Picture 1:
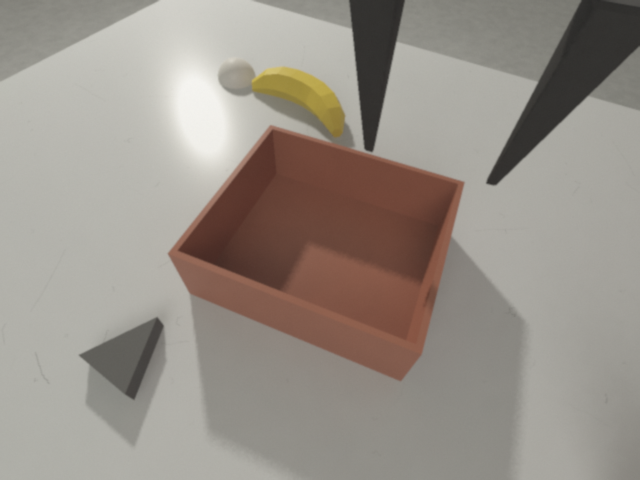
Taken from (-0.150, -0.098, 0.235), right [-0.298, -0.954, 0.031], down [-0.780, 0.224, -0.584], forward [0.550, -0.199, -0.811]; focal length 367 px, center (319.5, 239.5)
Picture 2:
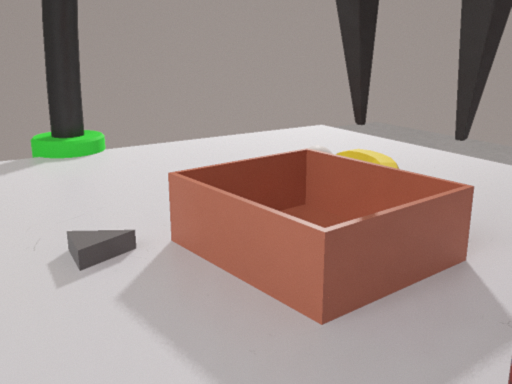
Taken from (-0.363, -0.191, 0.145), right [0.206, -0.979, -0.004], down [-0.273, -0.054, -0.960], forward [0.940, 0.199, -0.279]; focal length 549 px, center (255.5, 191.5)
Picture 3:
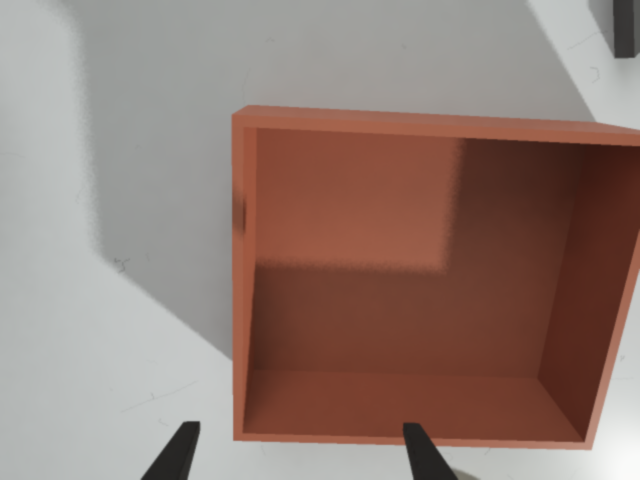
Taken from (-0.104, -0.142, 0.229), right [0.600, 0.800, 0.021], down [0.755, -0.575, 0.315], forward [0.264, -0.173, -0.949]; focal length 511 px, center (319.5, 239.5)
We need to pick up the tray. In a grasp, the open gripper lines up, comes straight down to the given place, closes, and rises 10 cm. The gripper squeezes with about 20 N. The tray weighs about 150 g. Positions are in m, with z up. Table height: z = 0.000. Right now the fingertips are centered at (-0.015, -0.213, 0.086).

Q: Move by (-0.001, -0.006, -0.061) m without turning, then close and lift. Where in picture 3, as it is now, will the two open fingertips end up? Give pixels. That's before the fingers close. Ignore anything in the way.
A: (216, 342) and (367, 343)

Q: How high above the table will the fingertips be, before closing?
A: 0.026 m

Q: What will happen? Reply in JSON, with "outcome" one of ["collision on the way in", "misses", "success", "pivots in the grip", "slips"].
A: {"outcome": "success"}

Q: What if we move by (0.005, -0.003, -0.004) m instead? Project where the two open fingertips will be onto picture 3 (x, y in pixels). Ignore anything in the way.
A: (205, 431) and (401, 432)

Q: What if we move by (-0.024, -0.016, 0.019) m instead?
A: (92, 440) and (324, 441)
